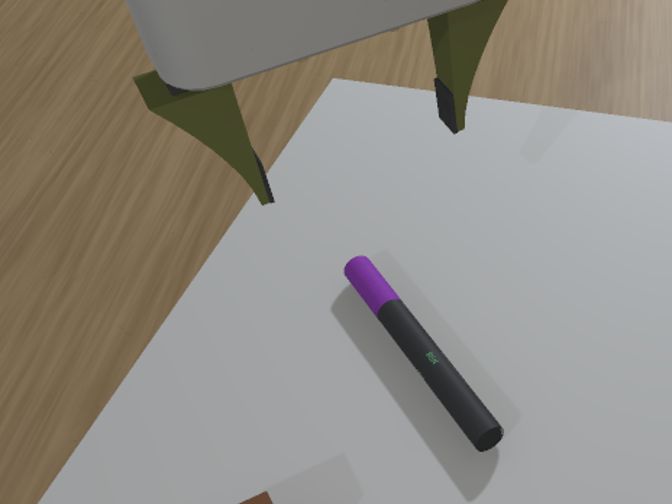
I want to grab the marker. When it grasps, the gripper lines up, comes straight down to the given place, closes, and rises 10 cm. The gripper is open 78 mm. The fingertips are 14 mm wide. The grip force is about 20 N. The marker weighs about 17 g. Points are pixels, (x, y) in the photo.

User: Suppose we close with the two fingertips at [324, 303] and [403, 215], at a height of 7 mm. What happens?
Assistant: A finger catches its edge, and pushes it aside.
